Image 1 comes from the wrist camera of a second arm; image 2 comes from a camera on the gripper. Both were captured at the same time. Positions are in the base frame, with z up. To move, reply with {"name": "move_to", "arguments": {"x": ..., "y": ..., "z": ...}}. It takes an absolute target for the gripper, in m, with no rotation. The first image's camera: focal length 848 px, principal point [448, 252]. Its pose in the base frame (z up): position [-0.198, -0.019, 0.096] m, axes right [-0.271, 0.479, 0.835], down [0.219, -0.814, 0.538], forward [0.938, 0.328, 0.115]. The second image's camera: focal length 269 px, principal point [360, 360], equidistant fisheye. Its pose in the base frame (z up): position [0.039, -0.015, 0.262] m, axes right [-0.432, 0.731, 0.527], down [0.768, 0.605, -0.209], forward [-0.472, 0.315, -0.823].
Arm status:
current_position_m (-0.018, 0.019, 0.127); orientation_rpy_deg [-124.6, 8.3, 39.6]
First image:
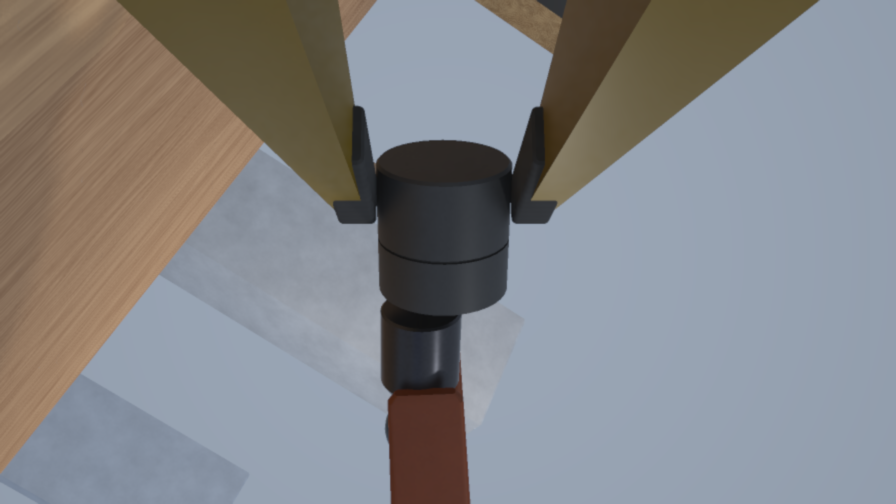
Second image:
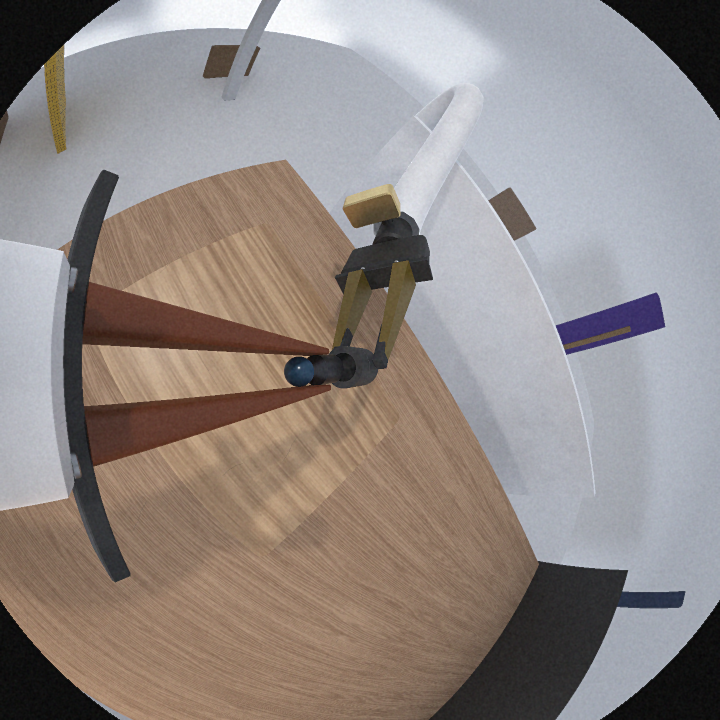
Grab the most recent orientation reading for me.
[-124.6, 8.3, 39.6]
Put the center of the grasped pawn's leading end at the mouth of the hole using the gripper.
{"name": "move_to", "arguments": {"x": -0.023, "y": 0.024, "z": 0.128}}
